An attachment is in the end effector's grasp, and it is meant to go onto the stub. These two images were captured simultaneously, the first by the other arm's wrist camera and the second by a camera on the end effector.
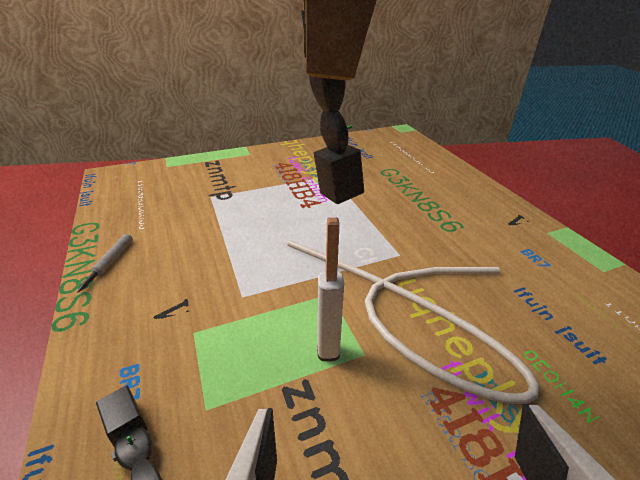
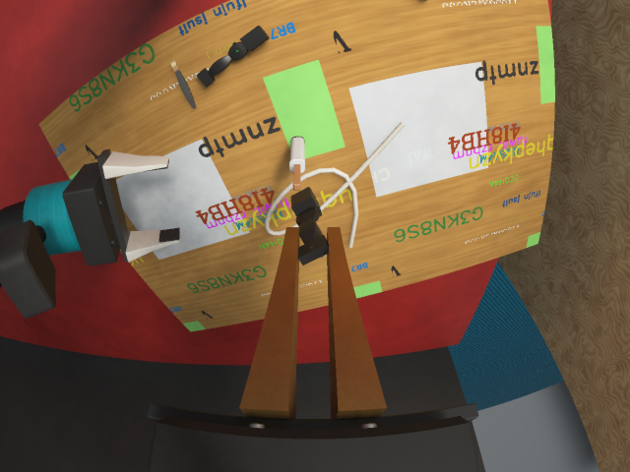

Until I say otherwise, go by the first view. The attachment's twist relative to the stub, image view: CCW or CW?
CCW
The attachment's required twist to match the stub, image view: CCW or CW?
CW
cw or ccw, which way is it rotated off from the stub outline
ccw
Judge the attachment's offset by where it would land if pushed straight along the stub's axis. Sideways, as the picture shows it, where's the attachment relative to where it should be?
Too far right
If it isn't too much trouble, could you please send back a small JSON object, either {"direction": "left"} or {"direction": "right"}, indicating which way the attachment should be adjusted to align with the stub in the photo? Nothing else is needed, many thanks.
{"direction": "left"}
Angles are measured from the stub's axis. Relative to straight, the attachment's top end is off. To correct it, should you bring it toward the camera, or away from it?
toward
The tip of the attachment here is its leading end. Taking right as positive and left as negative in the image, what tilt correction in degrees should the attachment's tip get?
-9°
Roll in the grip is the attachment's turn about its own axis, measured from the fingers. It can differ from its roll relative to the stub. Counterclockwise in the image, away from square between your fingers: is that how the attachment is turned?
Yes
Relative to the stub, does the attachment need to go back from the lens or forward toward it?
Forward toward the lens, 6 mm.
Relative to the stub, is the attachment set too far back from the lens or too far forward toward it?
Too far back from the lens, 6 mm.
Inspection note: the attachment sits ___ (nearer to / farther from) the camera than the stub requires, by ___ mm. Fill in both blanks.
Farther from, 6 mm
